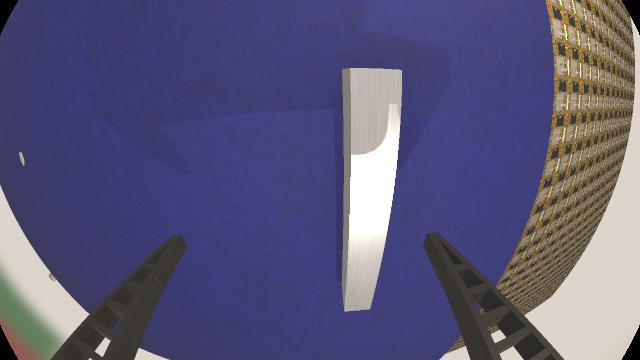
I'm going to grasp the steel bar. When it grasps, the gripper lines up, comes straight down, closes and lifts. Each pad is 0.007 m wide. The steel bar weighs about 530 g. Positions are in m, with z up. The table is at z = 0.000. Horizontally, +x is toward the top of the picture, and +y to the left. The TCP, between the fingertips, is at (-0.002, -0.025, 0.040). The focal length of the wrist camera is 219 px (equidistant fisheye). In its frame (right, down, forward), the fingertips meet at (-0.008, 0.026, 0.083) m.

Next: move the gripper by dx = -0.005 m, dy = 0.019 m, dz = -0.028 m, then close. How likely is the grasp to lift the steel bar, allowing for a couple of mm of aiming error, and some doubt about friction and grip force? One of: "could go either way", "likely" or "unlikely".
unlikely

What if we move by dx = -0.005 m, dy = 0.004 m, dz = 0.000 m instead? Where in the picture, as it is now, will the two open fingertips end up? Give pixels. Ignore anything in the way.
(181, 247) and (413, 248)

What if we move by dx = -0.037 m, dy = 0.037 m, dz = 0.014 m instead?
(152, 295) and (336, 318)

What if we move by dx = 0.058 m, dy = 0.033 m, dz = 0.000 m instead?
(97, 124) and (359, 85)

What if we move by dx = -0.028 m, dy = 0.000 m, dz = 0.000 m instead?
(204, 278) and (408, 279)
